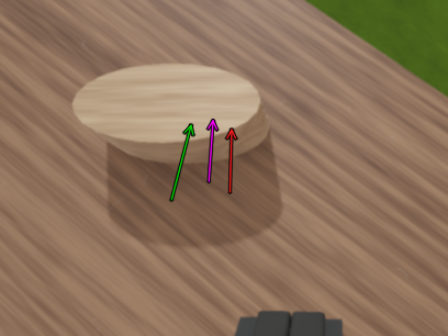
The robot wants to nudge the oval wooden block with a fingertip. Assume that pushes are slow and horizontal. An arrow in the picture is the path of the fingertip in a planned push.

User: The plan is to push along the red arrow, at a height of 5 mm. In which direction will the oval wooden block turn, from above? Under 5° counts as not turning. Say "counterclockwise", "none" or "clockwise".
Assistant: counterclockwise
